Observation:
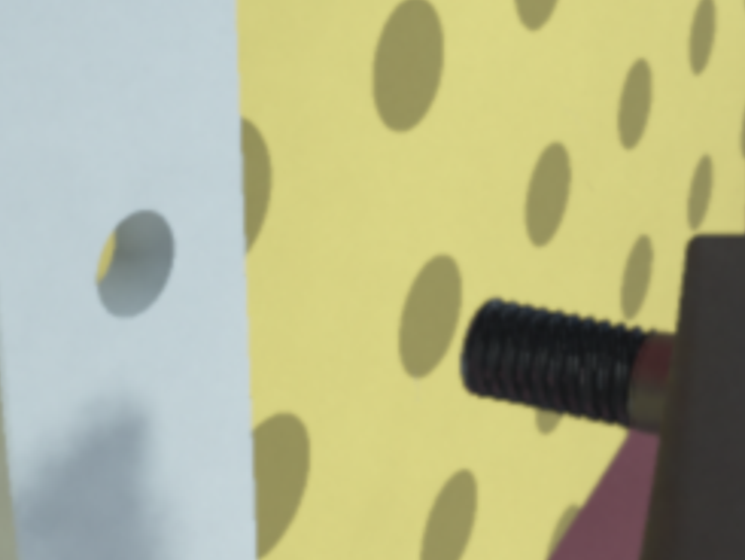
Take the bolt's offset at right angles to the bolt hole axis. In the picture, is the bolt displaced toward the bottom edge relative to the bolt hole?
Yes
